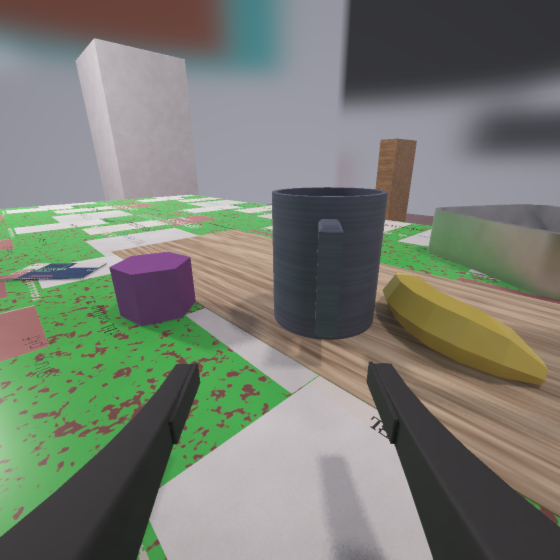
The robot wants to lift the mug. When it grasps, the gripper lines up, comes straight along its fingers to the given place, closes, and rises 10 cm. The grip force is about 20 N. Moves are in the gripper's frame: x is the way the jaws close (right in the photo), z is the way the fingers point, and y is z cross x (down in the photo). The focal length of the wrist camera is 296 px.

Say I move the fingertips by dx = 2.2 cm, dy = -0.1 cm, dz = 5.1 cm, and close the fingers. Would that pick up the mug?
No.

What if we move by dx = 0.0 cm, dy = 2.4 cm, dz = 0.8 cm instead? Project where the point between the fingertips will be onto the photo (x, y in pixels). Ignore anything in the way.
(283, 407)

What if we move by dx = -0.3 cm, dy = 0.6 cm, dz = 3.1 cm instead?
(275, 339)

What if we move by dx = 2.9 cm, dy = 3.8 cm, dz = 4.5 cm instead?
(336, 375)

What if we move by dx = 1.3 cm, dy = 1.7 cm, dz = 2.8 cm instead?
(311, 362)

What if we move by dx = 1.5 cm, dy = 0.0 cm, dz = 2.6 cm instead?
(316, 333)

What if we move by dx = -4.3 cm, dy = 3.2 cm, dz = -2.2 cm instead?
(154, 494)

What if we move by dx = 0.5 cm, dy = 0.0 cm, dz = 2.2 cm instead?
(293, 338)

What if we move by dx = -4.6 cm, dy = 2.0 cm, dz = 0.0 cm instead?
(163, 416)
